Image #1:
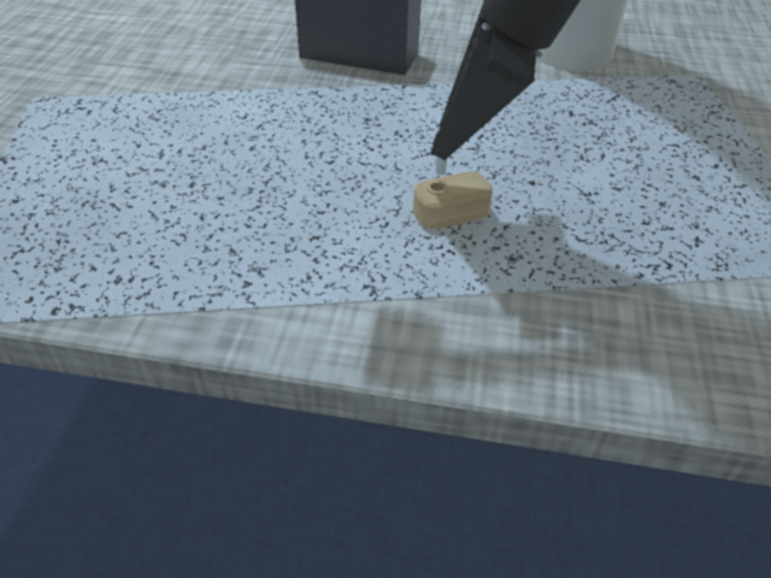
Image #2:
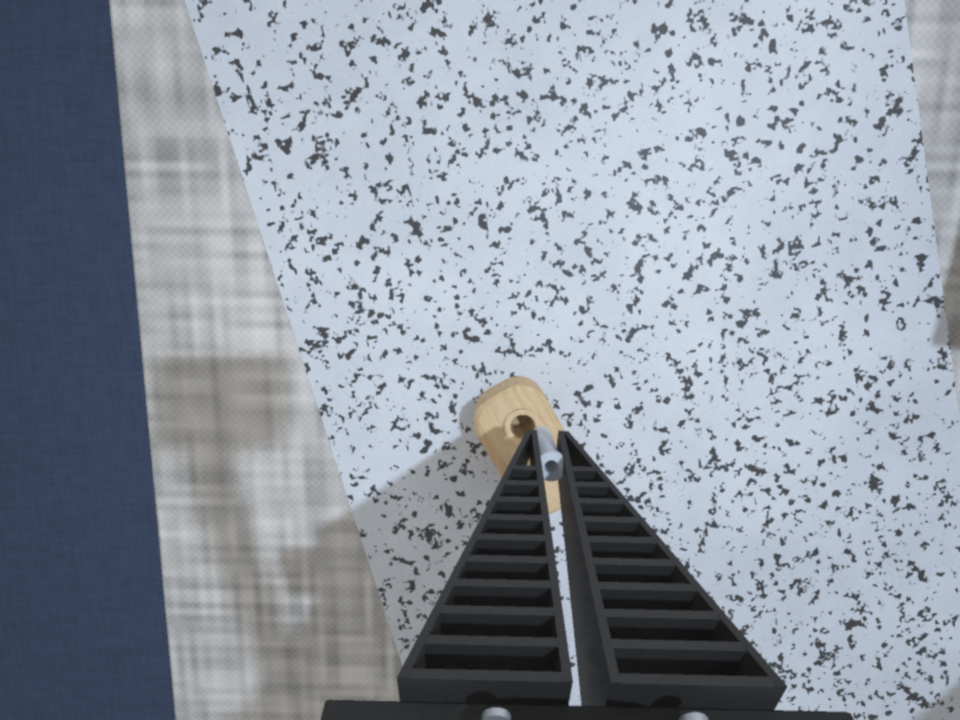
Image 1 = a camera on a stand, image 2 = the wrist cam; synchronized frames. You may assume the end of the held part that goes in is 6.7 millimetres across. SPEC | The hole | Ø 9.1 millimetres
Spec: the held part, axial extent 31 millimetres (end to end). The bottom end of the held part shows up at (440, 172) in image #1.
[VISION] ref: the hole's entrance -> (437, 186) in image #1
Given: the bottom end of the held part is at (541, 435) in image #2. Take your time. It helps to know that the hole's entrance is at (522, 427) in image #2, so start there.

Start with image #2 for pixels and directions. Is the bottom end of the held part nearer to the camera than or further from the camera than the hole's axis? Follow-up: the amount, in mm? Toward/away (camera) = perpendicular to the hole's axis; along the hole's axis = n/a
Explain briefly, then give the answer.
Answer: Image #2: tip at (541, 435), hole at (522, 427)
Image #1: tip at (440, 172), hole at (437, 186)
Let g be the gap along the axis, d the offset away from image #2's camera, and s the offset to the right in image #2
s ≈ 5.7 mm
In image #2 it looks 4.2 mm out along the axis: 0.29 g + 0.96 d - 0.05 s = 4.2
In image #1 it looks 9.3 mm out along the axis: 0.8 g + 0.12 d + 0.58 s = 9.3
Solving: g = 7.1 mm, d = 2.5 mm
Answer: 2.5 mm further
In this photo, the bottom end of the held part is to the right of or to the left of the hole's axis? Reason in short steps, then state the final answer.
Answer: Tip at (541, 435), hole at (522, 427)
Gap along the axis ≈ 7.1 mm
Pushed straight in, it lands at (539, 429)
Its miss has a component of 15.7 px to the right
Scale that way ≈ 2.74 px/mm
Offset = 15.7 / 2.74 = 5.7 mm
Answer: Right
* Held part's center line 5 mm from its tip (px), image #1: (441, 165)
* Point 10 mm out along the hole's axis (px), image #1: (438, 173)
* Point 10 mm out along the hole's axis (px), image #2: (524, 435)
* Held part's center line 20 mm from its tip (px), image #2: (547, 454)
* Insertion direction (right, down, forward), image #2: [0.01, -0.17, 0.99]
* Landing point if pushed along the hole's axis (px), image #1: (439, 181)
